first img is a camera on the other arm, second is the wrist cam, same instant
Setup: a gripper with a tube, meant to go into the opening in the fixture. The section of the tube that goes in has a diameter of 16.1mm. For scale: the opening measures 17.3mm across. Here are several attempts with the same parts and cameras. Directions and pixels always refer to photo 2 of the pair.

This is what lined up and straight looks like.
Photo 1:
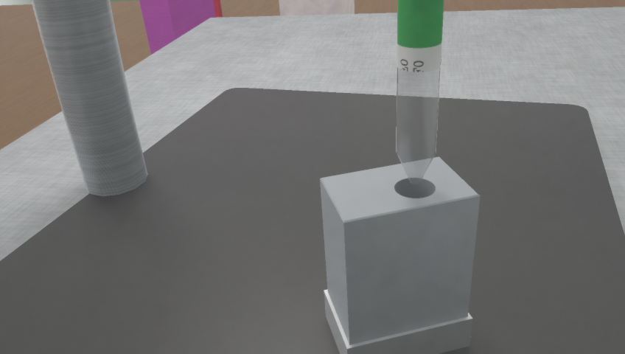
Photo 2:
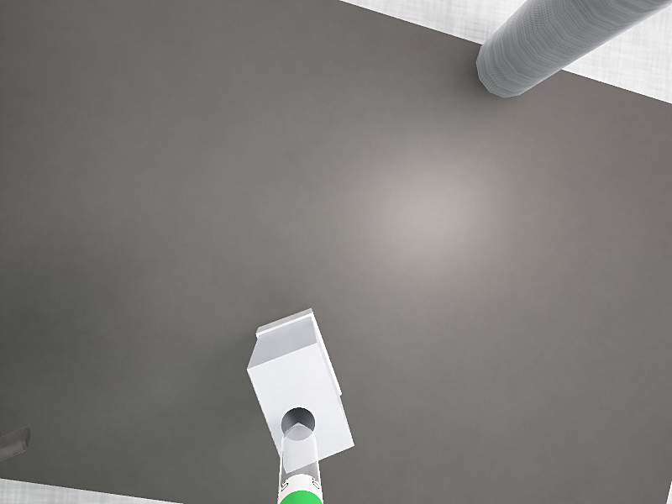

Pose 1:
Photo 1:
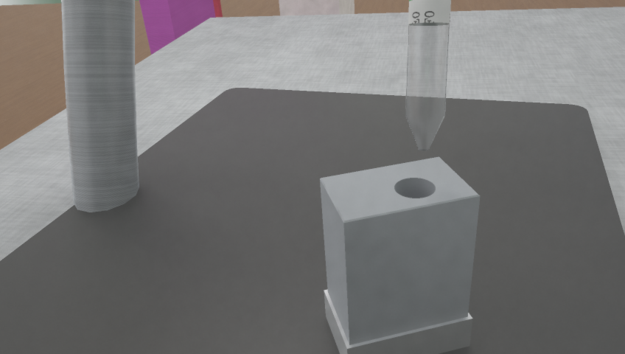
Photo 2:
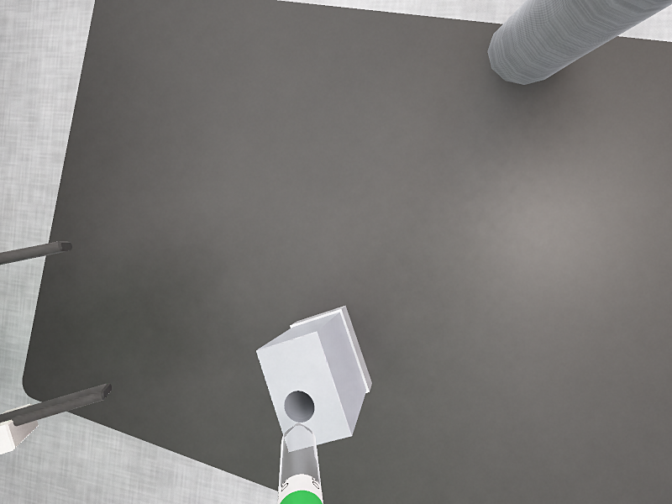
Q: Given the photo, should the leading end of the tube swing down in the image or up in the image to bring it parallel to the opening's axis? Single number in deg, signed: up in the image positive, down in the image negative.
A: -2.0
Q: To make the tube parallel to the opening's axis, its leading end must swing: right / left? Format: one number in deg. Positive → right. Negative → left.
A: +17.8
